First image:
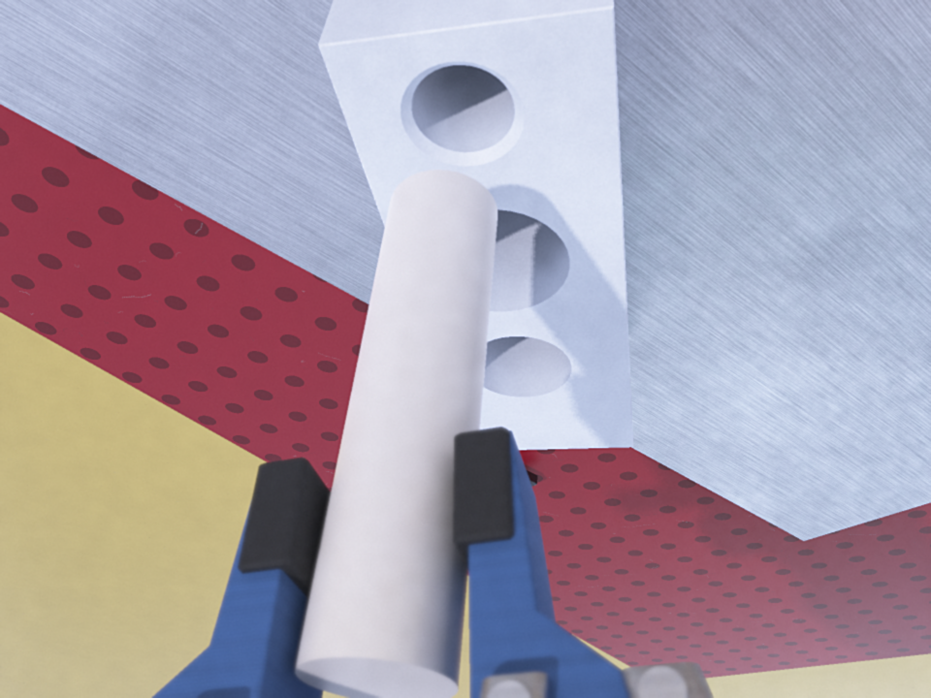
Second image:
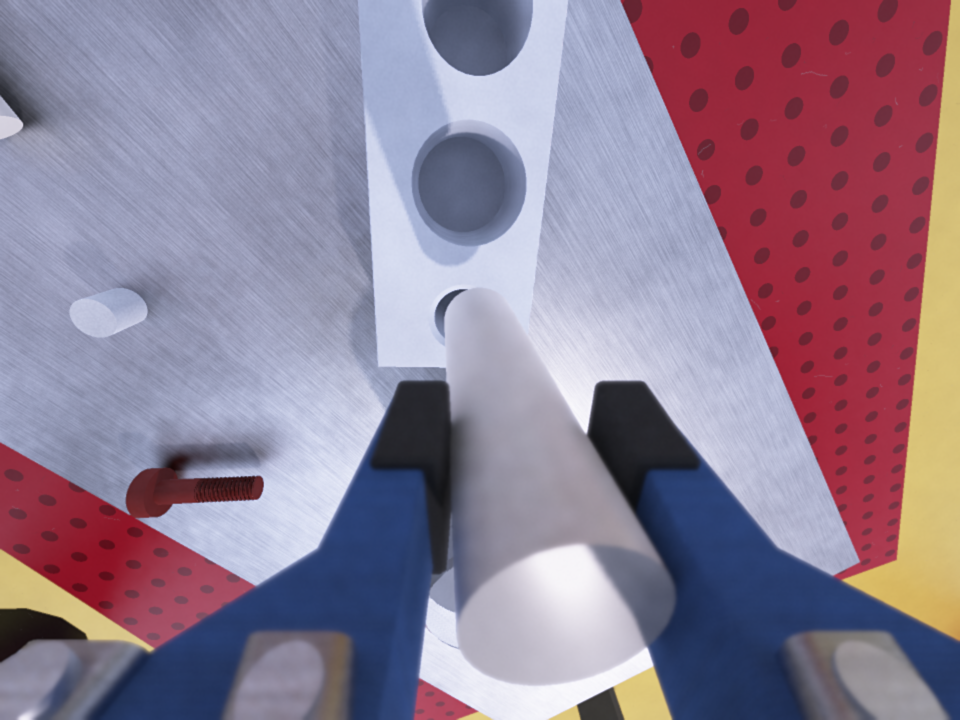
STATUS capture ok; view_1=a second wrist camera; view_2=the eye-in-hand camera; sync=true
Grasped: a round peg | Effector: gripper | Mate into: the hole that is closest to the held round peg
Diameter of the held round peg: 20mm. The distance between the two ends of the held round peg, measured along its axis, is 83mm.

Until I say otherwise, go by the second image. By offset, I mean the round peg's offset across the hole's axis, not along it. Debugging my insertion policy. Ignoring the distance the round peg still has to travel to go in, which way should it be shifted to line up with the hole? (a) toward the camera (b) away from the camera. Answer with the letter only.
b

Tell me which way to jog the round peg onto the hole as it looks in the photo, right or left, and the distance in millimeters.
Left, 4.5 millimeters
